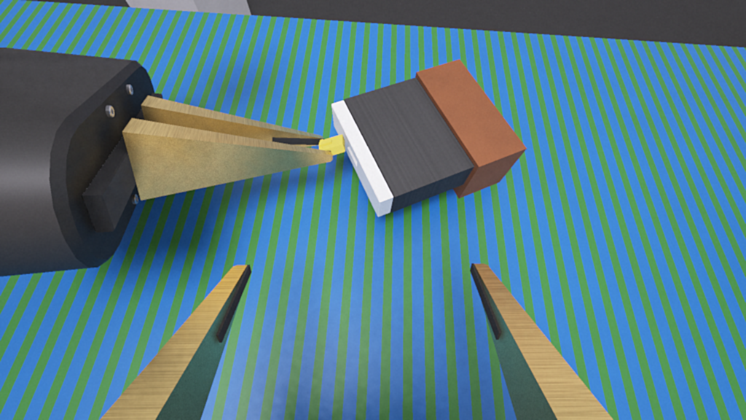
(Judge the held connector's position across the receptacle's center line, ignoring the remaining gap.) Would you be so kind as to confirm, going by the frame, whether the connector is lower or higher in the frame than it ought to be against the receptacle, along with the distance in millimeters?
Higher, 8.6 mm
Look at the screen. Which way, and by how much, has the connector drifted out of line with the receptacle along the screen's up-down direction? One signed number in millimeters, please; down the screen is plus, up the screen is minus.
-8.6 mm
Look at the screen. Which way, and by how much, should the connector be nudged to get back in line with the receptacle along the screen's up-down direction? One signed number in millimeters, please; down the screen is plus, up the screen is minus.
+8.6 mm
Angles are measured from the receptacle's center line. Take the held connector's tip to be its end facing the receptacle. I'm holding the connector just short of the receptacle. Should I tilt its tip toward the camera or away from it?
Away from the camera.
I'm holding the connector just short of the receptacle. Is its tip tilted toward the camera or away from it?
Toward the camera.
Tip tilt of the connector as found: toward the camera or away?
As found, the tip is tilted 17.9° toward the camera.
